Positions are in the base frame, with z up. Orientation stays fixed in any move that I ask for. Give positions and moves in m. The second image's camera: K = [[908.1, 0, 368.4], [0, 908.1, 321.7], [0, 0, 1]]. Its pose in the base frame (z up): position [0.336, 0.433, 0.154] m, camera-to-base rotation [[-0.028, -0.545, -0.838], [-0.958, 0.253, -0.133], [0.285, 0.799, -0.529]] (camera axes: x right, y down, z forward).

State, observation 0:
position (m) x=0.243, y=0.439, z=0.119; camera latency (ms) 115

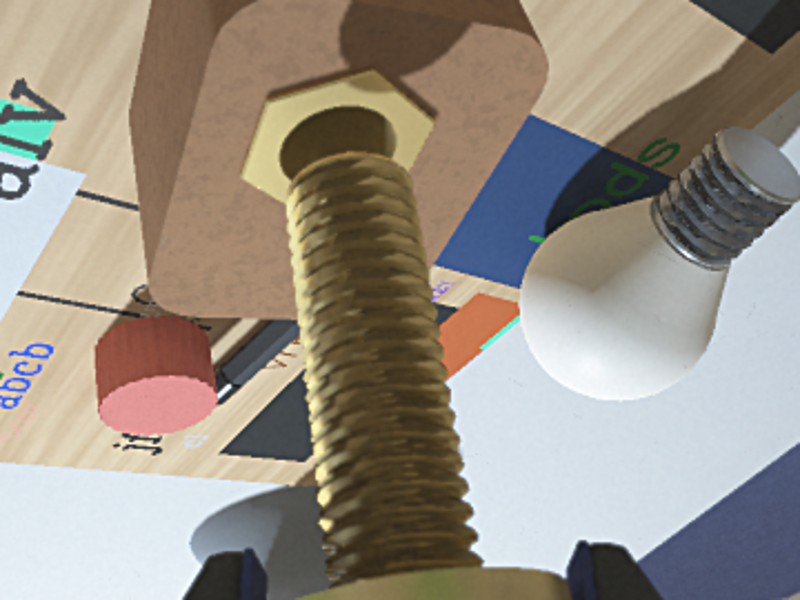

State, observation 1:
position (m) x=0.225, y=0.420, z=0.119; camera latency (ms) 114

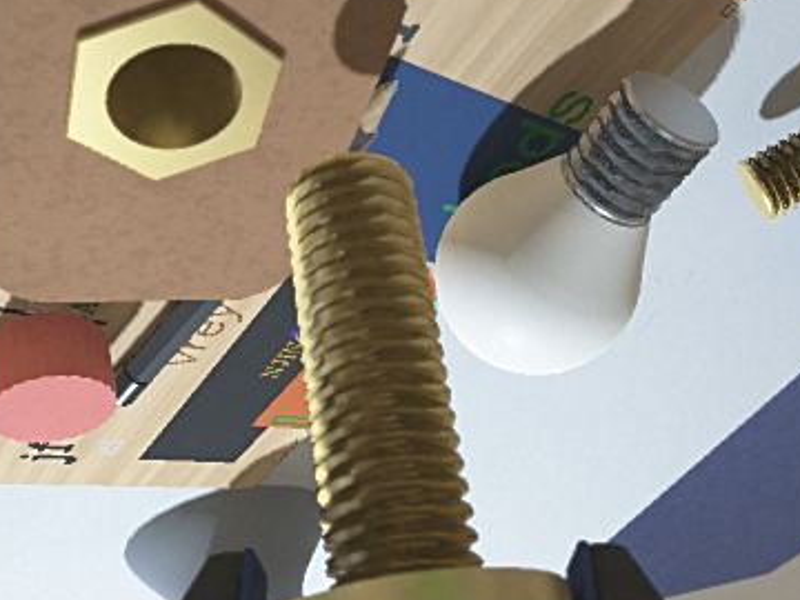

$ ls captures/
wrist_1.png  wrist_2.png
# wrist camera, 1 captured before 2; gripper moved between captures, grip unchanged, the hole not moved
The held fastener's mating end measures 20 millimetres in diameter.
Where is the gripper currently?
x=0.225, y=0.420, z=0.119
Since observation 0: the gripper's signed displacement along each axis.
x=-0.018, y=-0.019, z=0.000
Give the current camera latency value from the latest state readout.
114 ms
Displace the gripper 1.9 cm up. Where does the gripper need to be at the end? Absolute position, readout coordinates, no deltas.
x=0.225, y=0.420, z=0.138
